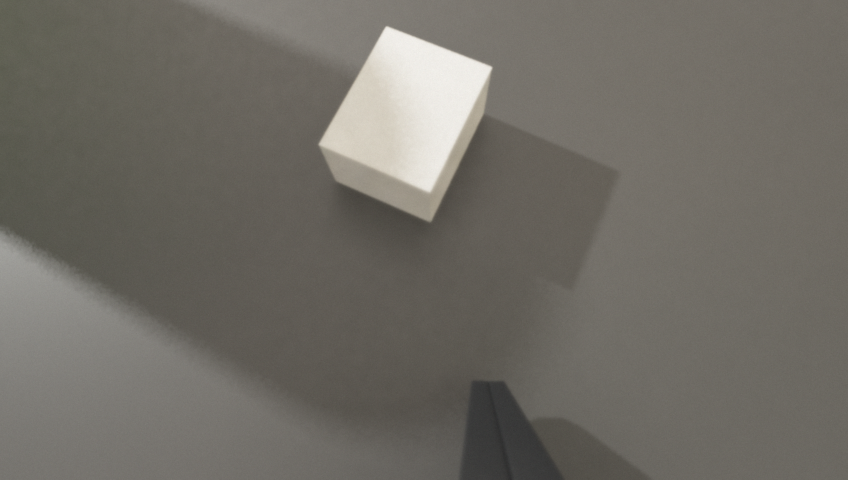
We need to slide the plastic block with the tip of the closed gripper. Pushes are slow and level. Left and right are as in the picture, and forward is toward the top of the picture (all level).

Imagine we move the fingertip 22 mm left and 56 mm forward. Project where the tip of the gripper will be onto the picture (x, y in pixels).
[378, 126]

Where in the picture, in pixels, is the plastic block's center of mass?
[409, 127]

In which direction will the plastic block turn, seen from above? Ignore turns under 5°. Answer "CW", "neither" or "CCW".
CW

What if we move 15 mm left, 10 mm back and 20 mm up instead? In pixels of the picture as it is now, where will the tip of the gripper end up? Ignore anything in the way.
[400, 459]
